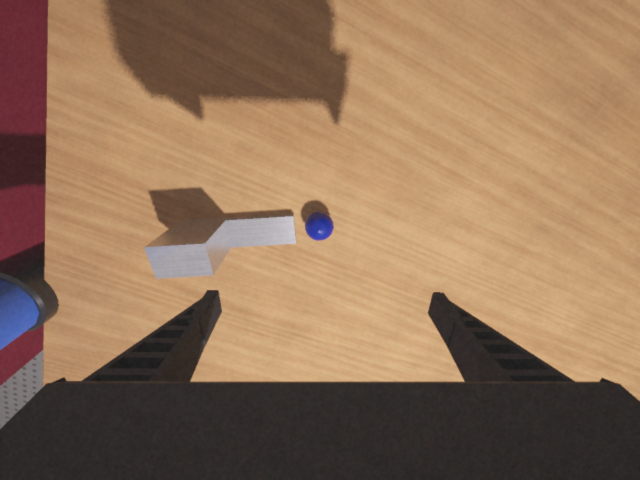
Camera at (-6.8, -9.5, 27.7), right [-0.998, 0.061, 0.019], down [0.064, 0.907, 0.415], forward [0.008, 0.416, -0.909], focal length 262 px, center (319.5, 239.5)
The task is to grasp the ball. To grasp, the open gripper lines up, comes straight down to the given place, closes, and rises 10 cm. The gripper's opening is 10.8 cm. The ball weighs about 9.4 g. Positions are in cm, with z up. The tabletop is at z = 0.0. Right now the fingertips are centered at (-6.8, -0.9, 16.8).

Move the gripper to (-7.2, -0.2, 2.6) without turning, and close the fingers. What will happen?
It slips out of the fingers as they lift.
